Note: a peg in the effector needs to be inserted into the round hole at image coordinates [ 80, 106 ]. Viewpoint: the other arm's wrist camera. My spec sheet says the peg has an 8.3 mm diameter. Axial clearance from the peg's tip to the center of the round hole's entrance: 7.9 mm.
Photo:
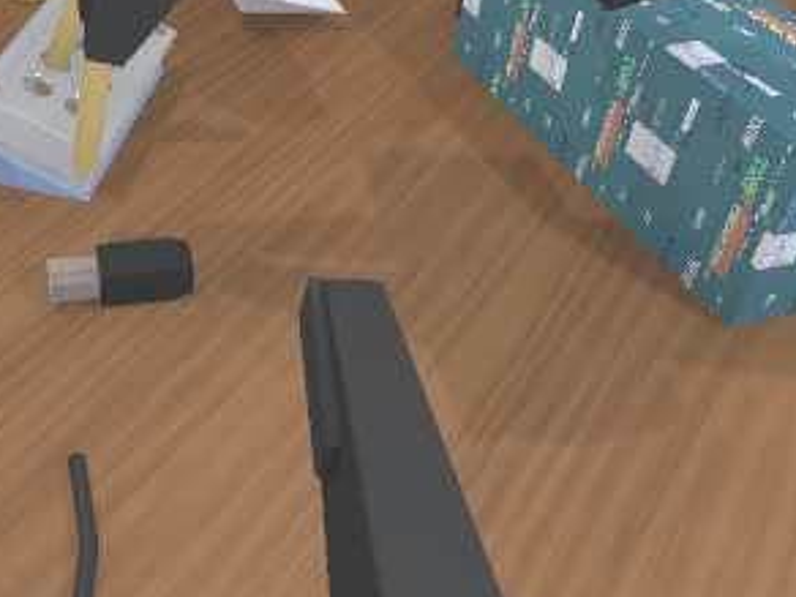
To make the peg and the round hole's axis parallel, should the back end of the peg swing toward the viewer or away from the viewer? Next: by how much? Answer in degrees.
away, 4.5°
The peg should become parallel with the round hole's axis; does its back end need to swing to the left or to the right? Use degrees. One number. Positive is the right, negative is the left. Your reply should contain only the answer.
+11.8
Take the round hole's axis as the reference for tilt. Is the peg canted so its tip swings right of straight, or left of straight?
Right
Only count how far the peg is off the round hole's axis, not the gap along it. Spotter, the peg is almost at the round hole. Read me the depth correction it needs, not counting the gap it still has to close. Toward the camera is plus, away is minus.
-39.1 mm
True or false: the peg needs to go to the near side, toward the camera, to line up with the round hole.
False
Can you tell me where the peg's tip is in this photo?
(84, 174)
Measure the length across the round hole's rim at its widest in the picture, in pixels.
31 px
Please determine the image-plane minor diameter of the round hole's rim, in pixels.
20 px
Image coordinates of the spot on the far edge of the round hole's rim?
(84, 97)
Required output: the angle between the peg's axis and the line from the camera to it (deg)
43.8°
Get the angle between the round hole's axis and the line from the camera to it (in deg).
50.7°
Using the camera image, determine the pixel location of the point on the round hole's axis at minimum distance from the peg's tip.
(87, 89)
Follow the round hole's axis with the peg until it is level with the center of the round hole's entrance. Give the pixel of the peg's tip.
(76, 191)
